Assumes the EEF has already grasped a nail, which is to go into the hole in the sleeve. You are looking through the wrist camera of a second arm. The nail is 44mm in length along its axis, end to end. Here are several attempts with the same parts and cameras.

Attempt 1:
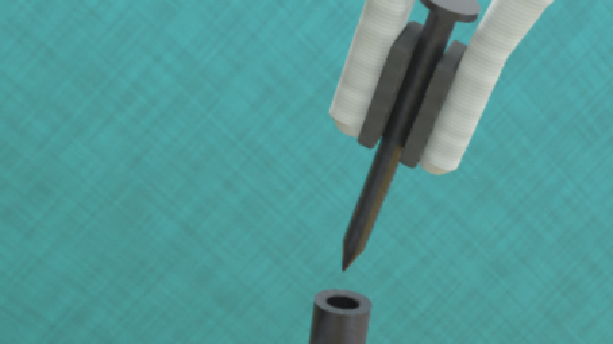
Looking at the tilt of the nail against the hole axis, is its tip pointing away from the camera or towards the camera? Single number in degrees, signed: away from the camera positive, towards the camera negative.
+14.8

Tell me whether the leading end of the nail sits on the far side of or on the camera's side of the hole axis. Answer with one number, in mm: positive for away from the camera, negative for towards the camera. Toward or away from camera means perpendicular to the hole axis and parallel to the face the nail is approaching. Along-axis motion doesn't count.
+5

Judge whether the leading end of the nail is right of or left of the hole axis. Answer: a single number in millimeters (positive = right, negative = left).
-1

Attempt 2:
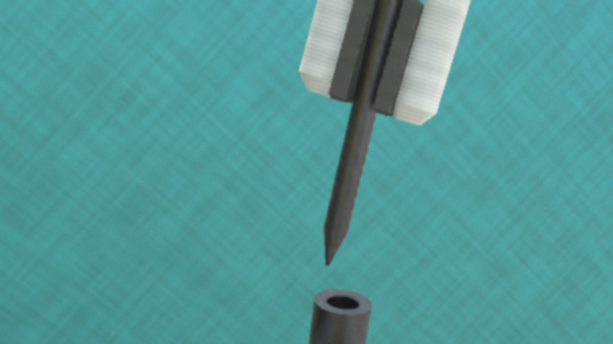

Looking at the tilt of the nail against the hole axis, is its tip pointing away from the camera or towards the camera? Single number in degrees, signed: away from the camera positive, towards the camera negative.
-4.4

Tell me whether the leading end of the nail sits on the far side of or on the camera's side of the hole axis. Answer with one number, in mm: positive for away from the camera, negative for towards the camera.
0

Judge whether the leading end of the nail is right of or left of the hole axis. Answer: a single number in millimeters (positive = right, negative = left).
-3
